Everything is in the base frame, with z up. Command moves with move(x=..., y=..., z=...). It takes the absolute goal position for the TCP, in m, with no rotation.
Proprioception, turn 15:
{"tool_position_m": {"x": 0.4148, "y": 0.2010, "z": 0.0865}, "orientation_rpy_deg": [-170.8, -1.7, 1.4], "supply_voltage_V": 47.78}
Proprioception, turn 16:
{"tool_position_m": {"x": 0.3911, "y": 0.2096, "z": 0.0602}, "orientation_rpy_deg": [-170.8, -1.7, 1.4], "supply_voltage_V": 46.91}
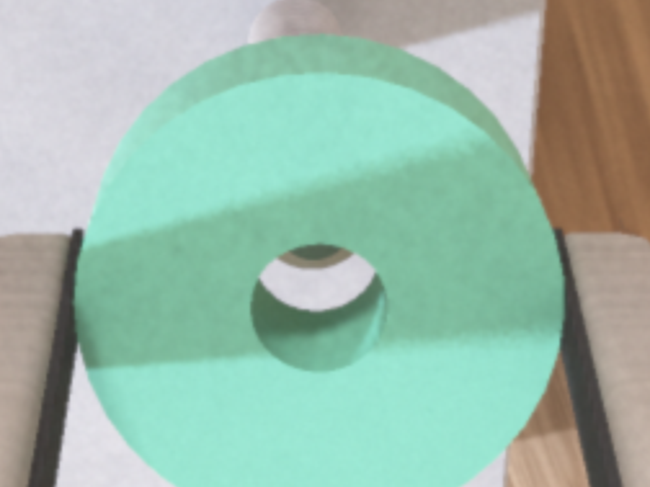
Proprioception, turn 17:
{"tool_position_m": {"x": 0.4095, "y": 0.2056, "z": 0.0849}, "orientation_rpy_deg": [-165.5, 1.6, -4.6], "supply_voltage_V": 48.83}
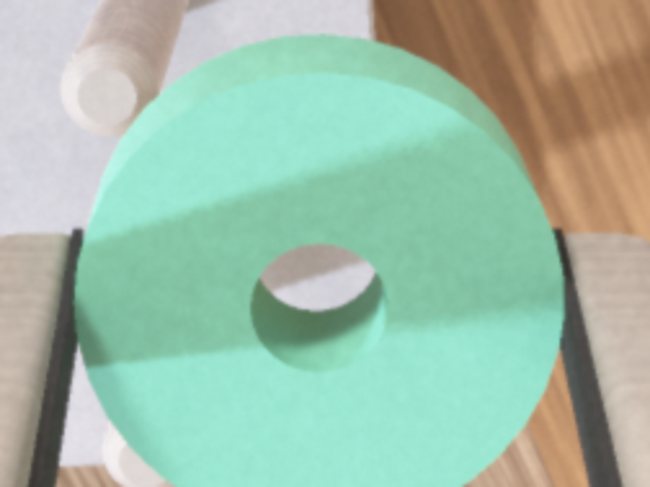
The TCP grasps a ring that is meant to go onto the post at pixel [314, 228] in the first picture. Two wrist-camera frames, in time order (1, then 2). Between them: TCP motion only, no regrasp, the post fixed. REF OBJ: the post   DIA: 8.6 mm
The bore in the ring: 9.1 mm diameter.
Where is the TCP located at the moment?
{"x": 0.4095, "y": 0.2056, "z": 0.0849}

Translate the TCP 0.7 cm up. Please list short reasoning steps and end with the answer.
Now at {"x": 0.4095, "y": 0.2056, "z": 0.0849}
Move by {"x": 0.0000, "y": 0.0000, "z": 0.0070}
x: 0.4095 + 0.0000 = 0.4095
y: 0.2056 + 0.0000 = 0.2056
z: 0.0849 + 0.0070 = 0.0919
Answer: move(x=0.4095, y=0.2056, z=0.0919)

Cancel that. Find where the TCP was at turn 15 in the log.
{"x": 0.4148, "y": 0.2010, "z": 0.0865}
